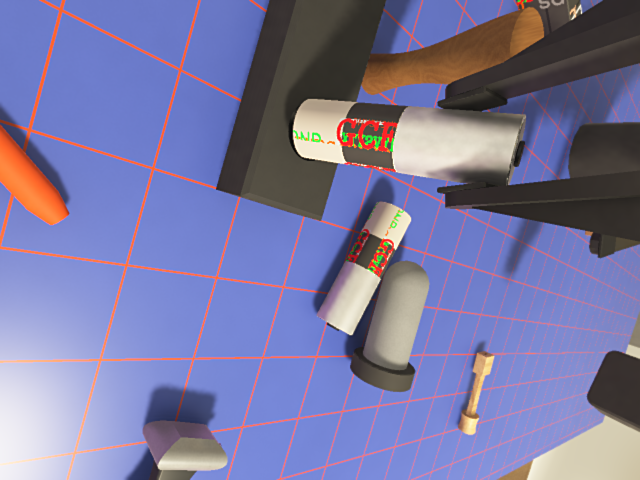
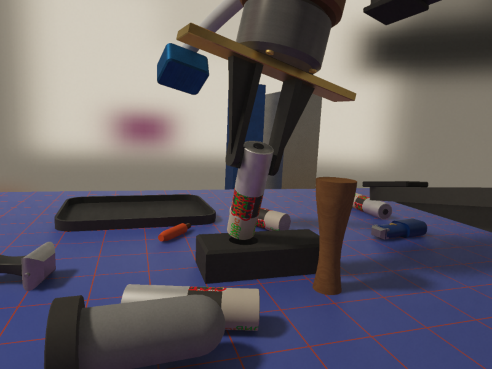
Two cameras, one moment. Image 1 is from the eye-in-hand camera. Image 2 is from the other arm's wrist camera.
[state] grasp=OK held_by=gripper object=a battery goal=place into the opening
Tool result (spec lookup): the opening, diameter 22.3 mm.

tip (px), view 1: (308, 128)
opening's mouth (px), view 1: (311, 132)
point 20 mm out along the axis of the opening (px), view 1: (346, 131)
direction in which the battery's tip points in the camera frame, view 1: [-0.85, -0.24, 0.47]
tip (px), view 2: (240, 231)
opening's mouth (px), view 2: (243, 240)
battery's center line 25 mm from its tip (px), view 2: (246, 203)
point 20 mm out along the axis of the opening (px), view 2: (244, 213)
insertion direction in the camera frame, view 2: [-0.04, 0.99, 0.16]
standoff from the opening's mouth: 5.1 mm
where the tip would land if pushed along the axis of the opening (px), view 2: (240, 237)
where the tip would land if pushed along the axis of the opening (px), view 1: (300, 129)
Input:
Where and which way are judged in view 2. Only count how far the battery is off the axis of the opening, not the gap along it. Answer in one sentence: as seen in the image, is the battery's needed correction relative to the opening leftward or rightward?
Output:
Its needed correction is rightward.
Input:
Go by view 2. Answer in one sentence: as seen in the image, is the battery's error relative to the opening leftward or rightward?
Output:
Its error is leftward.
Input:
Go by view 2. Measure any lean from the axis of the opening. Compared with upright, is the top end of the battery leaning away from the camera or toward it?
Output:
toward
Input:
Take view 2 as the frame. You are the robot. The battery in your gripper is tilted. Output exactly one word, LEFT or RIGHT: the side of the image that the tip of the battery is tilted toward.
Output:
LEFT
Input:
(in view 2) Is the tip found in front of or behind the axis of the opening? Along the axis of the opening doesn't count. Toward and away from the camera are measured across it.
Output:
behind
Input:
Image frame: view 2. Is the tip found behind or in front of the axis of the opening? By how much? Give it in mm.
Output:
5.0 mm behind
